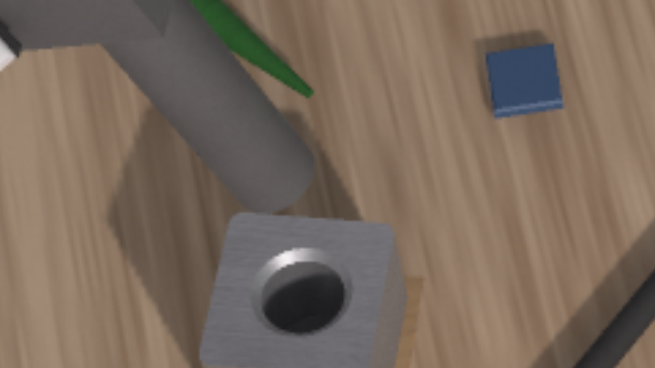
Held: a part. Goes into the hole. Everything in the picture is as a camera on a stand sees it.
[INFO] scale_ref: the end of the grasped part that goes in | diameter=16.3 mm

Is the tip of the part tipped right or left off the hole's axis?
right
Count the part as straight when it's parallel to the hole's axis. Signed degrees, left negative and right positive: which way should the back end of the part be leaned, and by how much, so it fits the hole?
+16°
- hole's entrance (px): (301, 292)
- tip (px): (274, 175)
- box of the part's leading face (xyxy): [234, 137, 314, 213]
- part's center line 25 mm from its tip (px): (215, 105)
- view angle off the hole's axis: 31 deg
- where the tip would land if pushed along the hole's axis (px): (305, 288)
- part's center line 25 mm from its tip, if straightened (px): (253, 100)
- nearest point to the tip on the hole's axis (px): (270, 178)
